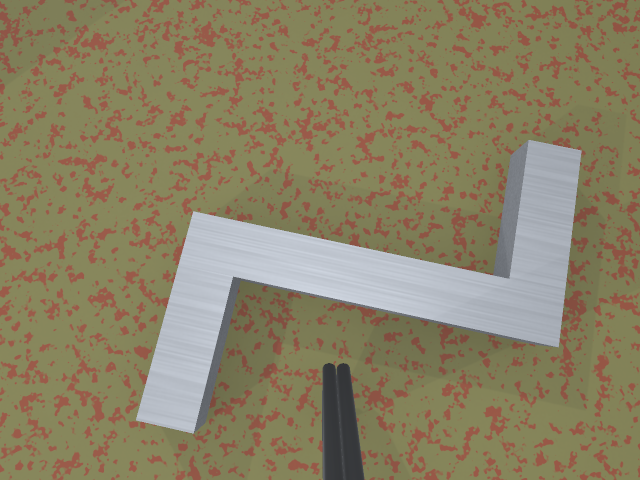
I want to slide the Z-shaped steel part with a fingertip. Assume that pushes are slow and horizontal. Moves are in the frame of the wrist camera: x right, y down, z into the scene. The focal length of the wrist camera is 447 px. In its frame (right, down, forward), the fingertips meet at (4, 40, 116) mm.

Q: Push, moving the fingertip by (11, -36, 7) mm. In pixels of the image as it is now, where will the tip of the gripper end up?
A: (373, 252)

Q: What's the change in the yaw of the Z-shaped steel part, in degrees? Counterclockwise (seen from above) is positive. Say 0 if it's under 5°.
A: 0

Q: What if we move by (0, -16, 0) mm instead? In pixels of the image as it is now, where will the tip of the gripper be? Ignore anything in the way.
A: (335, 333)
